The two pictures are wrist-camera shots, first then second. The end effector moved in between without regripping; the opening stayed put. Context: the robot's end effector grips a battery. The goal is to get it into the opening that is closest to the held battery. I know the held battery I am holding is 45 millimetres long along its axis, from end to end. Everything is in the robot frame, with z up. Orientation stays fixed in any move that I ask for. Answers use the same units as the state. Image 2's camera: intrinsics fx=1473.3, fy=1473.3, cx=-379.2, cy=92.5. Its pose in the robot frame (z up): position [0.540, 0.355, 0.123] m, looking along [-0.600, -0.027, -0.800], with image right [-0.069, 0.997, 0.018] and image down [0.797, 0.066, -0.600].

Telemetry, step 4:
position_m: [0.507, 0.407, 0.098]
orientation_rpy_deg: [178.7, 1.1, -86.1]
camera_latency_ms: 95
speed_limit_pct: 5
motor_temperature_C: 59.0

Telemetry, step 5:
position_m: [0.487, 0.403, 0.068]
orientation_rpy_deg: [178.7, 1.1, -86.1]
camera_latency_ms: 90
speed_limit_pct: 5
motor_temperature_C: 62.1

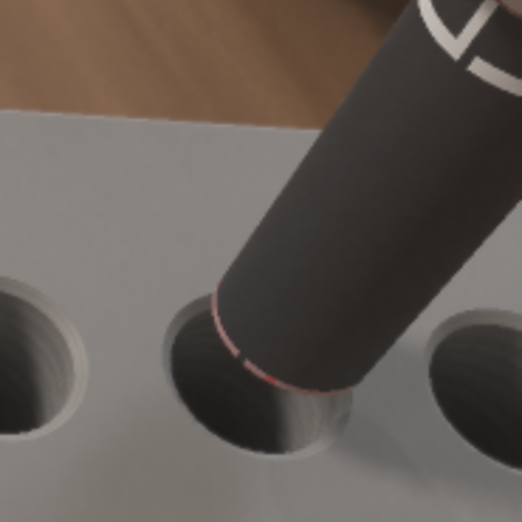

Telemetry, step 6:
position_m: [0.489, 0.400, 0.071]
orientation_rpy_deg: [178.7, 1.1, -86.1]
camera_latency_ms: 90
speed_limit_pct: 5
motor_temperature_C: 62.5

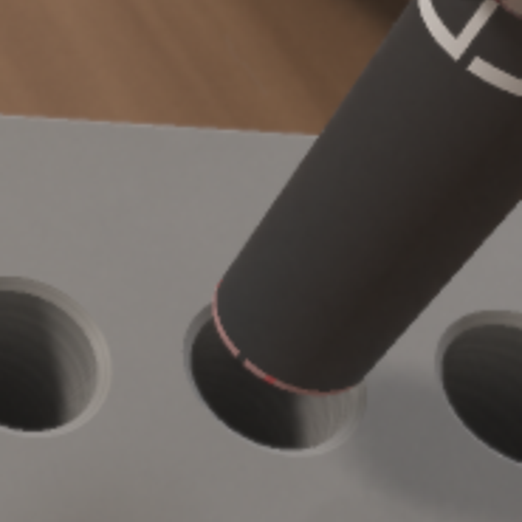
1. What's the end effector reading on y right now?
0.400 m
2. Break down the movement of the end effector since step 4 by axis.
[-0.018, -0.007, -0.027]
